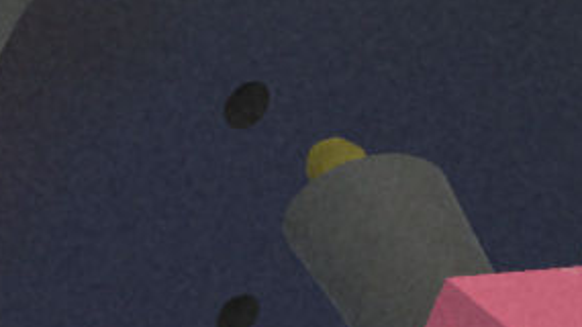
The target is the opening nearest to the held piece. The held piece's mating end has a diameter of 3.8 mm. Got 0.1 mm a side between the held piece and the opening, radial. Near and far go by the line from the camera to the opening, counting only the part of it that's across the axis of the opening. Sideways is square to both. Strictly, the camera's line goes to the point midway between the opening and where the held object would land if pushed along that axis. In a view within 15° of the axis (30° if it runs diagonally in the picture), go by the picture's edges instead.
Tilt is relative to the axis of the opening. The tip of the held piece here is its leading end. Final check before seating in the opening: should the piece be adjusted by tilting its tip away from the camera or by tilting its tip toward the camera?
It should be adjusted by tilting its tip 3° toward the camera.

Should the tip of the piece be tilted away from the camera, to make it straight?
No

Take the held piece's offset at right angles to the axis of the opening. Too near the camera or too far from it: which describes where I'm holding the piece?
Too near the camera.

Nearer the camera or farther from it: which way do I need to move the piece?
Farther from it.

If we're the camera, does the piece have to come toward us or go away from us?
away from us

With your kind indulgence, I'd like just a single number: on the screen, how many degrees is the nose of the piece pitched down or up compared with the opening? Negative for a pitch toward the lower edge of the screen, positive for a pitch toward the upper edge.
+20°

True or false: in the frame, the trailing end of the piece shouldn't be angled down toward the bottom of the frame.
True

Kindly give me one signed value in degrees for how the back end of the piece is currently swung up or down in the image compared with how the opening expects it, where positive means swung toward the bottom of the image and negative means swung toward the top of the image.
+20°
